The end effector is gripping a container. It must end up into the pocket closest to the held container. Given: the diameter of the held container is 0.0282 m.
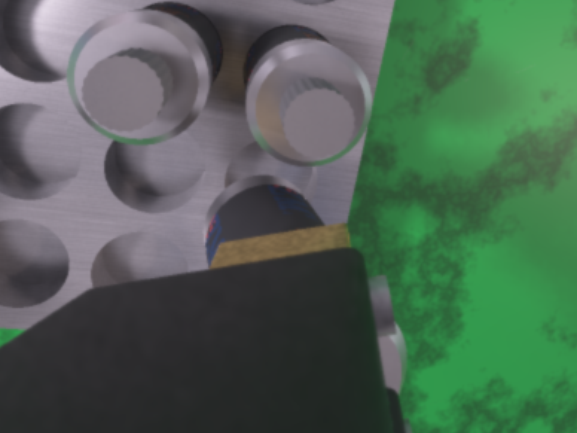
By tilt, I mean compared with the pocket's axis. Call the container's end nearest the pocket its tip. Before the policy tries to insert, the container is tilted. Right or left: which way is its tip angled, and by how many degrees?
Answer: Left, 9 degrees
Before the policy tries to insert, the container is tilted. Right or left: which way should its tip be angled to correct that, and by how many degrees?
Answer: Right, 9 degrees
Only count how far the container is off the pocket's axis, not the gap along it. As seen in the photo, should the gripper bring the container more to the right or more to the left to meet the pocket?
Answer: It should bring it more to the right.
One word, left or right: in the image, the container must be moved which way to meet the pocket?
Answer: right
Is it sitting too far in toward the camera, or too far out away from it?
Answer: Too far in toward the camera
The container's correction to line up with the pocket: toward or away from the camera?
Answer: Away
